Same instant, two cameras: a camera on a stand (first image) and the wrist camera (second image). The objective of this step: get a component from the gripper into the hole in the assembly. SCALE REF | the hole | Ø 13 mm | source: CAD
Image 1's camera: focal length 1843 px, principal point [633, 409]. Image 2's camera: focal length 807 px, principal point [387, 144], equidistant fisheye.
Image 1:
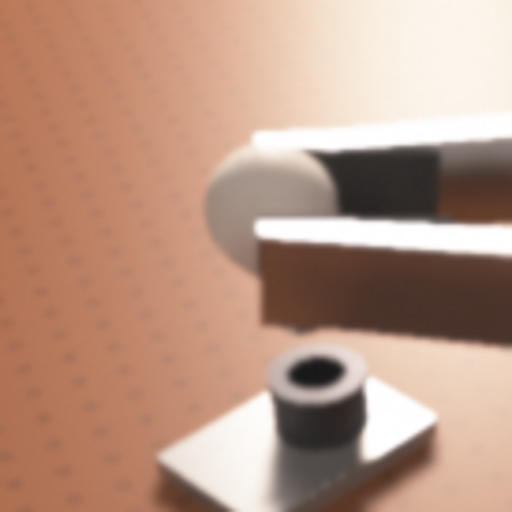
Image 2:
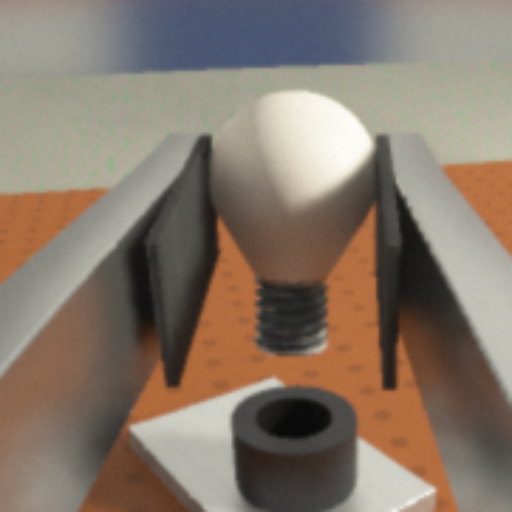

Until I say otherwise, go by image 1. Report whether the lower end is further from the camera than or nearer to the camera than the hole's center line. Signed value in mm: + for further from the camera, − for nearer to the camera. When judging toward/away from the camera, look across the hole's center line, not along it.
0.0
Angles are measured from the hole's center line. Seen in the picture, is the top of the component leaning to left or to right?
left
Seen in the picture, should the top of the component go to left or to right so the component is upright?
right
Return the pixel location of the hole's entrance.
[316, 372]
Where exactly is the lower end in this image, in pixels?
[309, 320]
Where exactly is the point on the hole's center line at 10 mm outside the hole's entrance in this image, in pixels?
[312, 334]
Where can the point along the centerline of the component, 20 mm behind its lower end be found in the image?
[281, 240]
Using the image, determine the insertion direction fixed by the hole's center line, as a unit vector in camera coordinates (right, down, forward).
[-0.01, 0.80, 0.60]
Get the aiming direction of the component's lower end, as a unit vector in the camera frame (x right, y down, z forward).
[0.18, 0.78, 0.60]
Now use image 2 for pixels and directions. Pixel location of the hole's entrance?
[293, 417]
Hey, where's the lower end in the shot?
[291, 346]
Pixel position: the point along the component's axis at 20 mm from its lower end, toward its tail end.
[292, 223]
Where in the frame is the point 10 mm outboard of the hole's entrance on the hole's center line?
[291, 366]
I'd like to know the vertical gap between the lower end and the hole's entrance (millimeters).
13.6
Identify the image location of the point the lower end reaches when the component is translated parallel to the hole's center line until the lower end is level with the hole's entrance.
[293, 416]
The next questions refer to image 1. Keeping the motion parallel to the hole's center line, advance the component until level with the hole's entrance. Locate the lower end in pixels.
[315, 372]
